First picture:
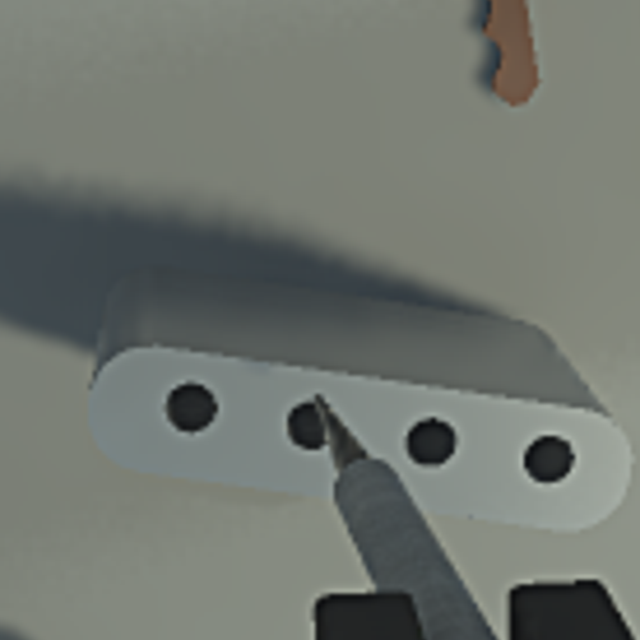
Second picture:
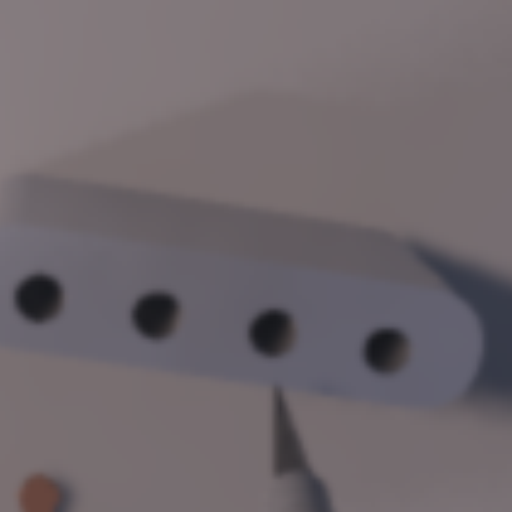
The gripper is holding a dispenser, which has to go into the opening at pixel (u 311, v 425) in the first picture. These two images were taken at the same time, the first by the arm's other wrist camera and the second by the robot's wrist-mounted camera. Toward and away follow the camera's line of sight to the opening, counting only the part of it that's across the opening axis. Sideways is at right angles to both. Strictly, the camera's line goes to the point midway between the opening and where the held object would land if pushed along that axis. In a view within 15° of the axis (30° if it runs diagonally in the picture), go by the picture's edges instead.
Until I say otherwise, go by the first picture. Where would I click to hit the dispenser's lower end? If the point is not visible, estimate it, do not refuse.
(317, 397)
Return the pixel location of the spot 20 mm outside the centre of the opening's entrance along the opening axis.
(321, 467)
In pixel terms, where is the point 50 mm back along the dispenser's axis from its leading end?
(370, 495)
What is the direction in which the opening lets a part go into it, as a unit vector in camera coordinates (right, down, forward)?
[-0.05, -0.31, 0.95]
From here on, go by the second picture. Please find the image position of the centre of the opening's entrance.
(273, 333)
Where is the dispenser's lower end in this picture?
(276, 388)
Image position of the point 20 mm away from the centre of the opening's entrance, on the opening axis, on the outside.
(288, 364)
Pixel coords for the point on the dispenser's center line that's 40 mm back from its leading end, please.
(293, 479)
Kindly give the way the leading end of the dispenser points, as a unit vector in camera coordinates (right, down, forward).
[0.01, -0.36, 0.93]
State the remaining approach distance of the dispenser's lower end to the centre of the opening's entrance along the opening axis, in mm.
8 mm
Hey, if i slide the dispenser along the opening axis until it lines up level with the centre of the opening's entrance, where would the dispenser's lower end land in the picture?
(271, 375)
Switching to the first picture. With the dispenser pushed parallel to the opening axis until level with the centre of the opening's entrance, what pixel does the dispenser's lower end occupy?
(314, 382)
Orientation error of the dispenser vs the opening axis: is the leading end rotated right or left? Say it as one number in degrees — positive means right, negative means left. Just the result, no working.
-4
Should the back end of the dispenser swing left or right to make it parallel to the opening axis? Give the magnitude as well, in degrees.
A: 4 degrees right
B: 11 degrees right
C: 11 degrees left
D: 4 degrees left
D
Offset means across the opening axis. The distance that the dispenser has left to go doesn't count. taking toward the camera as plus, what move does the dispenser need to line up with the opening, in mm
-7 mm
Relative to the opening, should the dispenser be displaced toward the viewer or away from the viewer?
Away from the viewer
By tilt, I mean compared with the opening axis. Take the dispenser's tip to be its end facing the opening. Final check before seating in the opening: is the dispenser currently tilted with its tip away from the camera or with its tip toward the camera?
It is tilted with its tip 2° away from the camera.
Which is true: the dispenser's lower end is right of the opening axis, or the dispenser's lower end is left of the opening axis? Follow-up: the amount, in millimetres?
Right, 2 mm
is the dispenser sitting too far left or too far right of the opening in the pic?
too far right
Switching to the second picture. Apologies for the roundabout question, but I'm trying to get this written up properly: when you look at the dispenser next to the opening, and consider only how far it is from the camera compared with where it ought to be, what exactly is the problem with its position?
It's too far from the camera
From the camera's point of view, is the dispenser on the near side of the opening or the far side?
The far side.
